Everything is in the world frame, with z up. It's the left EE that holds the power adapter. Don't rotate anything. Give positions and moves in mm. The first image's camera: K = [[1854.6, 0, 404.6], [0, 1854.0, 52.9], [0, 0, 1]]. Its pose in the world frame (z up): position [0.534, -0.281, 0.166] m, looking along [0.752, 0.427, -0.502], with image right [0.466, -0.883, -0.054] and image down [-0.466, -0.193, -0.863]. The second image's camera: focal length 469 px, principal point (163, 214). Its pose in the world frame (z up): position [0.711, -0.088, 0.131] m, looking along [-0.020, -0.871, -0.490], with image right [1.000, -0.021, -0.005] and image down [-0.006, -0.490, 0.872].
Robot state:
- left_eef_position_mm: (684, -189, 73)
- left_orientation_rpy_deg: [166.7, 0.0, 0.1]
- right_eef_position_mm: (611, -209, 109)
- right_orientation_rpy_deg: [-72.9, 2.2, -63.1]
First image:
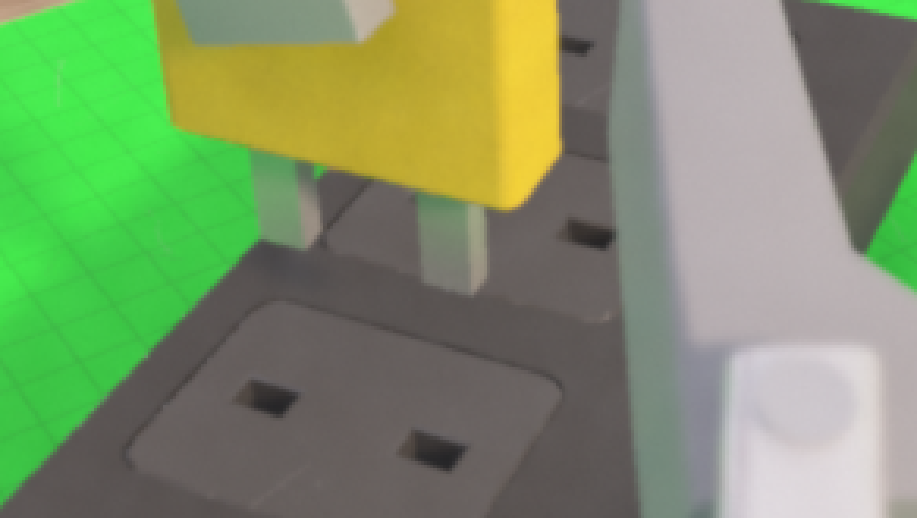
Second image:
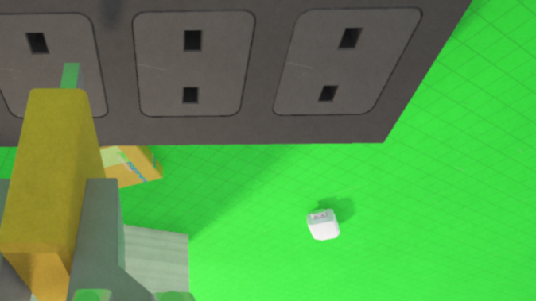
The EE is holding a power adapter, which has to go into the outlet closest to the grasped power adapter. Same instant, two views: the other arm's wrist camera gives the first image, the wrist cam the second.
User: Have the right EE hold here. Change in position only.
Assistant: (0, 0, 0)
